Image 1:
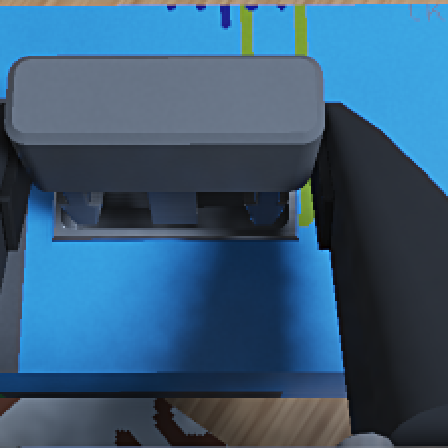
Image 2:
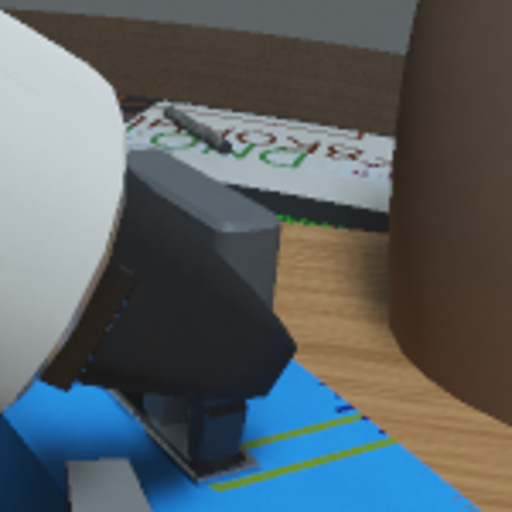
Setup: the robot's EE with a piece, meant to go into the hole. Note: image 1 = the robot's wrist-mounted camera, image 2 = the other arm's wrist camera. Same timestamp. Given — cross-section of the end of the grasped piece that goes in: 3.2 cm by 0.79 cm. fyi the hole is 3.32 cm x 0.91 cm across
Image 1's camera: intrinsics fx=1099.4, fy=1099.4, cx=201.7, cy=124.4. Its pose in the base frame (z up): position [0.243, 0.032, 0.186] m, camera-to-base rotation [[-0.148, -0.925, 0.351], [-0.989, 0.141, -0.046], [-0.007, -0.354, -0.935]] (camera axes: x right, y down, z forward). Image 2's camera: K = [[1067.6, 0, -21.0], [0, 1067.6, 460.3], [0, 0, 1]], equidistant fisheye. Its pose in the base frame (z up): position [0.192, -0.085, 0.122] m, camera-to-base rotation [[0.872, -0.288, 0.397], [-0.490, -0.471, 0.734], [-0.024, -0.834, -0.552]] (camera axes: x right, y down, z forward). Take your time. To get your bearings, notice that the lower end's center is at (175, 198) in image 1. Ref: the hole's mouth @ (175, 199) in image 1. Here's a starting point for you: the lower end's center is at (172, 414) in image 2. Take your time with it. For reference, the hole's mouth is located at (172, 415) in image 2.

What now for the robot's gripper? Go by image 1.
It's lined up and straight, so push it straight in.
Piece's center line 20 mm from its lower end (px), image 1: (170, 153)
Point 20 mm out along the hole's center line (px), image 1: (170, 154)
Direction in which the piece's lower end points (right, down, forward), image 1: [0.01, 0.35, 0.94]
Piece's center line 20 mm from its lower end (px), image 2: (181, 303)
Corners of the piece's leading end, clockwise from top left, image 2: (111, 379), (151, 370), (239, 453), (196, 464)
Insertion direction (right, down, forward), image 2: [0.02, 0.83, 0.55]
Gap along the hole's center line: 0.1 mm
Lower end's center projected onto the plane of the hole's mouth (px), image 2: (172, 415)
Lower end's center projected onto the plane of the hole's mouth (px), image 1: (175, 199)
